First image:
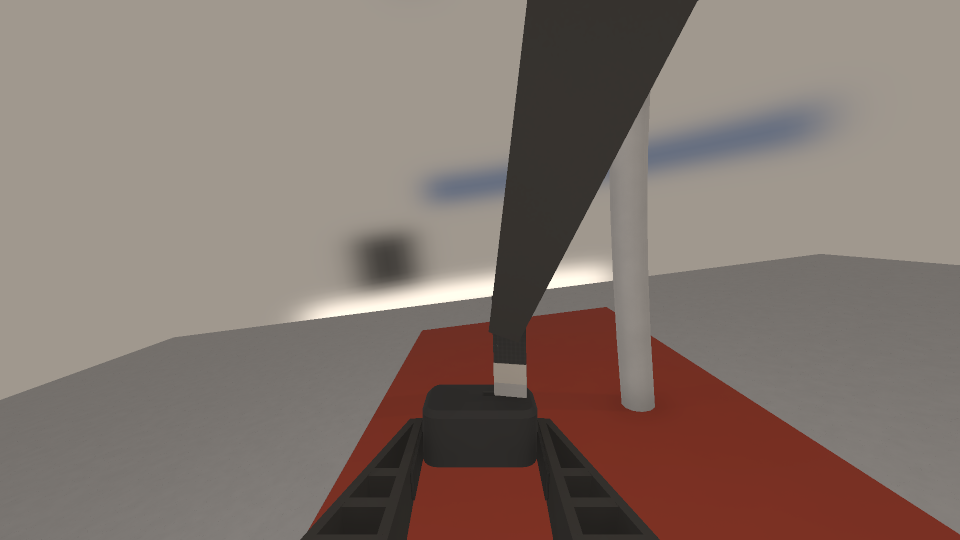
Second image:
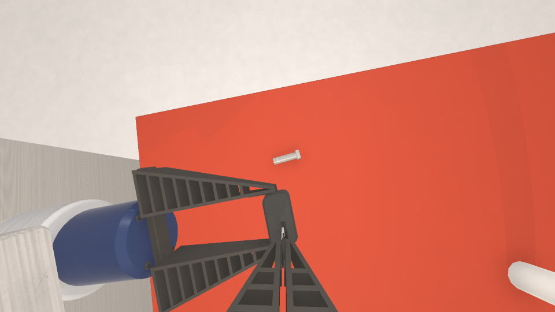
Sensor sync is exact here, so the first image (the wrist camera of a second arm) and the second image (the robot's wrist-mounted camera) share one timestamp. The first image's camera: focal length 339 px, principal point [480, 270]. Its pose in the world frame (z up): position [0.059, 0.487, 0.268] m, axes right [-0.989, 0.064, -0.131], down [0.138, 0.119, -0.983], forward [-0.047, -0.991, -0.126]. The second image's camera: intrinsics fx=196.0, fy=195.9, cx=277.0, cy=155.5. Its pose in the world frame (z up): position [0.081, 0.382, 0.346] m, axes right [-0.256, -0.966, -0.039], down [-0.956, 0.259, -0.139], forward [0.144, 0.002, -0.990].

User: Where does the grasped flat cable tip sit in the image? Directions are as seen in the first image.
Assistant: [510, 395]

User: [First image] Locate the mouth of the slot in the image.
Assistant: [501, 393]

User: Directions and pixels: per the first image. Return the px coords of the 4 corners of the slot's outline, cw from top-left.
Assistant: [483, 391], [518, 391], [519, 395], [483, 395]

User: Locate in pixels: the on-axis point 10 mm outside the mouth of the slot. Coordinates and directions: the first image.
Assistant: [501, 362]

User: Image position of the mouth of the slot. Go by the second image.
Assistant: [284, 230]

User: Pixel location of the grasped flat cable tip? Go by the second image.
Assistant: [282, 235]

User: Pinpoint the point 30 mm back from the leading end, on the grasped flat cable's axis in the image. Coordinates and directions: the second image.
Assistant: [283, 257]

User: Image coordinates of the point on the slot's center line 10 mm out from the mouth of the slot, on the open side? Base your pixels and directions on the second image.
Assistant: [284, 236]

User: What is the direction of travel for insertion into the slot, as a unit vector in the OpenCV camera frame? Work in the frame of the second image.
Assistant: [0.02, 0.01, 1.00]

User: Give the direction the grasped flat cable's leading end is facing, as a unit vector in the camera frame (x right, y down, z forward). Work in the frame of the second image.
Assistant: [0.01, 0.04, 1.00]

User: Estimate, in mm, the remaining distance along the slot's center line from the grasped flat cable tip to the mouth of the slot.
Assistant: 0 mm

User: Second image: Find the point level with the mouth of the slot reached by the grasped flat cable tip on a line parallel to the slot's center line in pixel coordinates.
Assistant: [282, 234]

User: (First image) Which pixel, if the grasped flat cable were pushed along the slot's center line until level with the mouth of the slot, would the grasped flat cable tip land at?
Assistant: [510, 396]

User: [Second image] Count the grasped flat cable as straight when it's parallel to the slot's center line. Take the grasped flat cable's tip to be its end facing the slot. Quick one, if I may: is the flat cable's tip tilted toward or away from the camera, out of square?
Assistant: Away

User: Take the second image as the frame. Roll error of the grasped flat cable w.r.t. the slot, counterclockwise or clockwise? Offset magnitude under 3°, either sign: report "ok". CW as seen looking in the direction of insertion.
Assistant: Clockwise

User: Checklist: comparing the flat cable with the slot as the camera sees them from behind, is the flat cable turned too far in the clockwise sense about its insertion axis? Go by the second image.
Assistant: Yes

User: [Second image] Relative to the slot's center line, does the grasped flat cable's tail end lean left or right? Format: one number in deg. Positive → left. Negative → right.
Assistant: -1

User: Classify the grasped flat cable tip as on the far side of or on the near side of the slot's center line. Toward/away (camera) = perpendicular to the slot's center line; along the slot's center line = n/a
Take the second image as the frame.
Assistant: Far side

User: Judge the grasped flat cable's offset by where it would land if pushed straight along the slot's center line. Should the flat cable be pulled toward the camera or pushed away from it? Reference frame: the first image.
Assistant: pushed

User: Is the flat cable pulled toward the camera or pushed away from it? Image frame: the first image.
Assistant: pulled

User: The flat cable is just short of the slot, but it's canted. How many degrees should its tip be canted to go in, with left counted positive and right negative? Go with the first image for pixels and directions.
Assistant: +2°

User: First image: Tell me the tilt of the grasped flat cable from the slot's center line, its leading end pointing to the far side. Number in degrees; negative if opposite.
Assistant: -1
